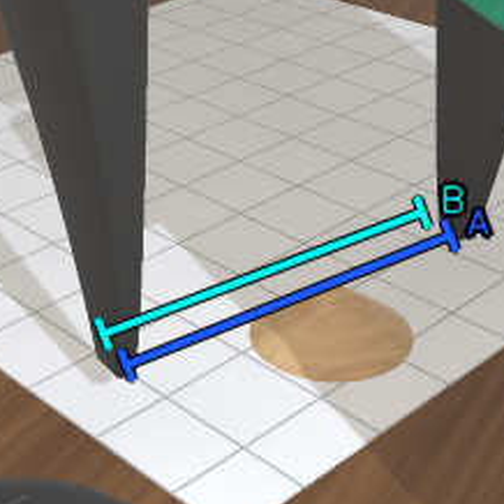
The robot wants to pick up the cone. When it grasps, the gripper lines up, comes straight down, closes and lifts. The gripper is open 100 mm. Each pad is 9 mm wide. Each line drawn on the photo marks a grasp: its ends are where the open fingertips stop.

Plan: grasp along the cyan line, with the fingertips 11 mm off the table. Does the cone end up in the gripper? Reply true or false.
false
